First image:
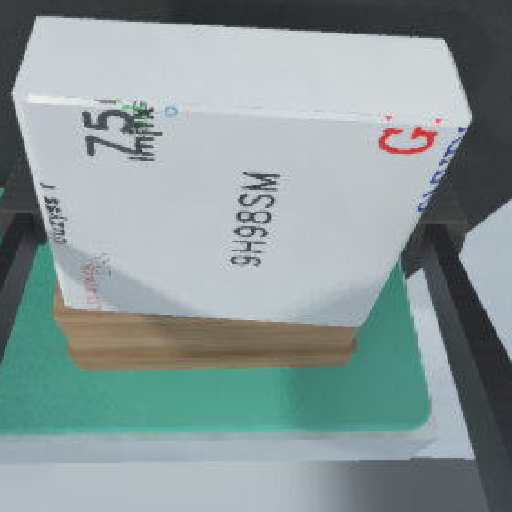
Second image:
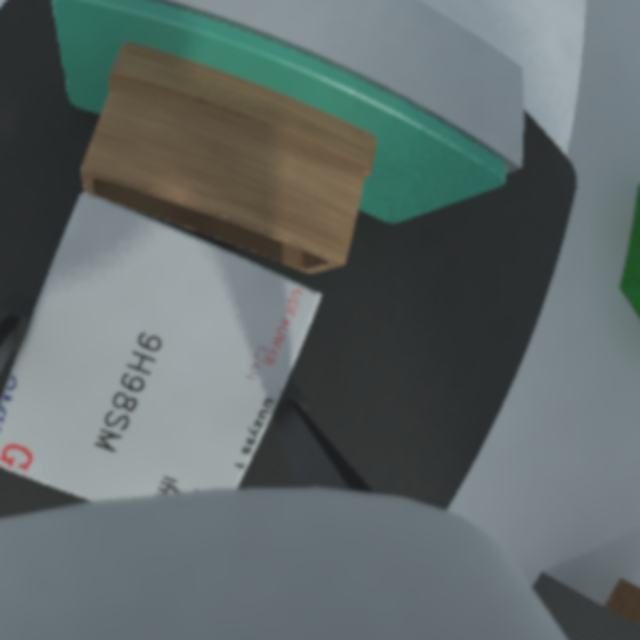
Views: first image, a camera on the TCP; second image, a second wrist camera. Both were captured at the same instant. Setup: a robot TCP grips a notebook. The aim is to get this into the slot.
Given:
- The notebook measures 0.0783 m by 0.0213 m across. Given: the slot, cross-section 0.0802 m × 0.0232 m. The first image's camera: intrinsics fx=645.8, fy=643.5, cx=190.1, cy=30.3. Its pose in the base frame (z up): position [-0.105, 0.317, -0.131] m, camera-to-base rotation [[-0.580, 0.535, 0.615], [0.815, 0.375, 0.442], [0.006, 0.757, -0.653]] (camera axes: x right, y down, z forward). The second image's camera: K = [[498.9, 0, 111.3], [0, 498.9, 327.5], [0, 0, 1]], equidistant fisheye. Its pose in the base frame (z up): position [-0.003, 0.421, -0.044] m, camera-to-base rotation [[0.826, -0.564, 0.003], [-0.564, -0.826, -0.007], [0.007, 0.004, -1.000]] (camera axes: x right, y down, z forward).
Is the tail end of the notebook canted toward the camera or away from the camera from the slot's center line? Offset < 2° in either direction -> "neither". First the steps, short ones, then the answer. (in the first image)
Leading end at (215, 279)
50 mm back along its center line: (228, 175)
If it were straight, that would be at (214, 194)
The difference has a component of 19.6 px away from the camera
At about 4.24 px/mm, that's 19.6 / 4.24 = 4.6 mm
Its tail end leans asin(4.6 / 50) = 5° that way, so its leading end points toward the camera
So: Away
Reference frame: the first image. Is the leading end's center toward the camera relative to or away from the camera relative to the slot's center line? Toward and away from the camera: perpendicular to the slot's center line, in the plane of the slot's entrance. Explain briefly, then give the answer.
The first image: leading end at (215, 279), slot at (208, 262)
The second image: leading end at (201, 244), slot at (209, 225)
Let g be the gap along the axis, d the offset away from the first image's camera, and s the offset to the right in the first image
s ≈ 1.9 mm
In the first image it looks -4.5 mm out along the axis: 0.36 g + 0.93 d - 0.01 s = -4.5
In the second image it looks 6.5 mm out along the axis: 0.97 g + 0.25 d - 0.03 s = 6.5
Solving: g = 8.9 mm, d = -8.3 mm
So: Toward
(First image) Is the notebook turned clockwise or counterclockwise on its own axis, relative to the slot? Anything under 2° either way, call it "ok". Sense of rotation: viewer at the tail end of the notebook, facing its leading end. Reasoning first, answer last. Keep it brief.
Across its leading end, its midline runs from (73, 270) to (359, 288)
Matched to the slot, that would run from (72, 278) to (358, 280)
So it's rolled about 3° clockwise
So: Clockwise
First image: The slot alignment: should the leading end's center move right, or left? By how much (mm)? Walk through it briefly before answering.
Leading end at (215, 279), slot at (208, 262)
Gap along the axis ≈ 8.9 mm
Pushed straight in, it lands at (216, 290)
Its miss has a component of 6.6 px right
Scale that way ≈ 3.5 px/mm
Offset = 6.6 / 3.5 = 1.9 mm
So: Left, 1.9 mm
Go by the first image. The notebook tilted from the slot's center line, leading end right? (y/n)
No
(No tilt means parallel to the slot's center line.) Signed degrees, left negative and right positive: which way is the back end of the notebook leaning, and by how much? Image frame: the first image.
+4°
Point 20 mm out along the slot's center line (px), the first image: (207, 233)
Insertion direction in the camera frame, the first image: [0.03, 0.65, 0.76]
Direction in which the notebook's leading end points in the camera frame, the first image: [-0.03, 0.72, 0.69]
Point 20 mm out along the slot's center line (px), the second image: (191, 282)
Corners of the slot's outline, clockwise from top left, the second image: (91, 176), (332, 262), (305, 269), (94, 195)
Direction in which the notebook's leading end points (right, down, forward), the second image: [0.37, -0.92, -0.09]
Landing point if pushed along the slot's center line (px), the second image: (209, 218)
